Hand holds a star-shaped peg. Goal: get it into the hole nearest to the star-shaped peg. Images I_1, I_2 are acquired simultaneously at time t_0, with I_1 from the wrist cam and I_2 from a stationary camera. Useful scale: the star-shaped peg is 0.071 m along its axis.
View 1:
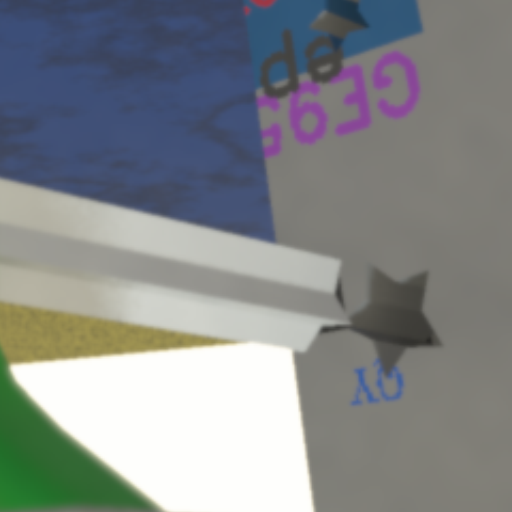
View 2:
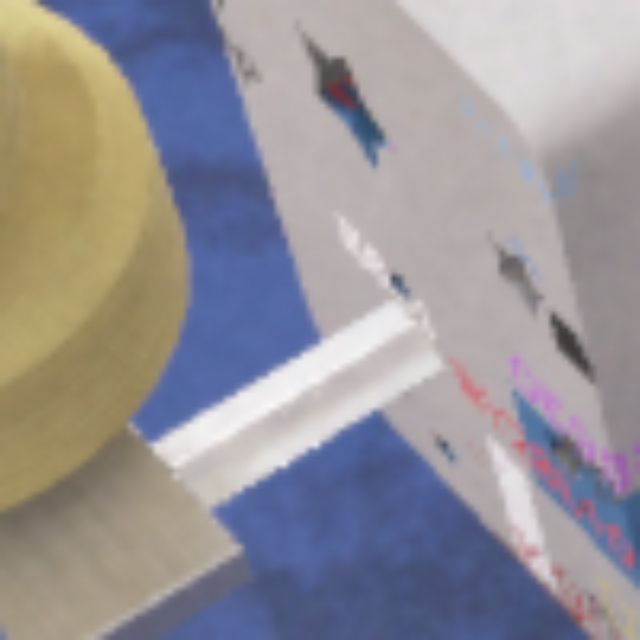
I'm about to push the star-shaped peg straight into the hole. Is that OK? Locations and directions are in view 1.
Yes. It's lined up and straight, so push it straight in.
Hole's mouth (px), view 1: (392, 315)
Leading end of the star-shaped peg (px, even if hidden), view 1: (314, 299)
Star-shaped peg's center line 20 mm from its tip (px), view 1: (183, 272)
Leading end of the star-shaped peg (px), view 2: (422, 337)
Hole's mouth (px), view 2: (519, 279)
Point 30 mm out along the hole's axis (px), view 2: (304, 408)
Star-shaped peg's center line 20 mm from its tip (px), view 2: (277, 424)
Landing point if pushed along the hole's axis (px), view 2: (519, 279)
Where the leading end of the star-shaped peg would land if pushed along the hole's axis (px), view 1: (392, 315)
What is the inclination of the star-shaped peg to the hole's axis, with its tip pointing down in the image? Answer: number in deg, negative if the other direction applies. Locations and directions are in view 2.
0.0
